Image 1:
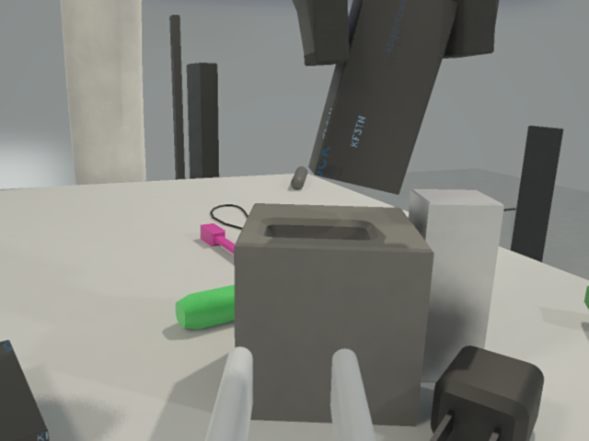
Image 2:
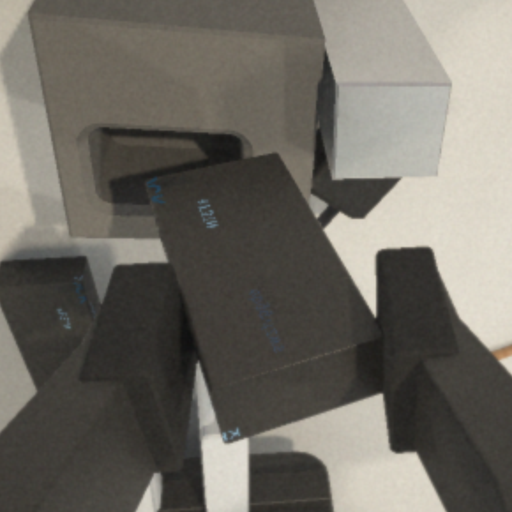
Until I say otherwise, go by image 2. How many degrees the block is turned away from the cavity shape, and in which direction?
9° counterclockwise
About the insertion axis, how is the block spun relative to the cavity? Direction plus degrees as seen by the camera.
CCW 9°
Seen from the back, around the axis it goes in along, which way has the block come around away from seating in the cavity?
Counterclockwise
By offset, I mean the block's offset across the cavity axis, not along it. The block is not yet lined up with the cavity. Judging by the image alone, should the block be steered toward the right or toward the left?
Toward the left
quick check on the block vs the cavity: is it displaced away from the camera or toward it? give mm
toward the camera, 5 mm
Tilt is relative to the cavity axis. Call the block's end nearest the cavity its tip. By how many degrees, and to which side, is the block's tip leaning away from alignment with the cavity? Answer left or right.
13 degrees, left
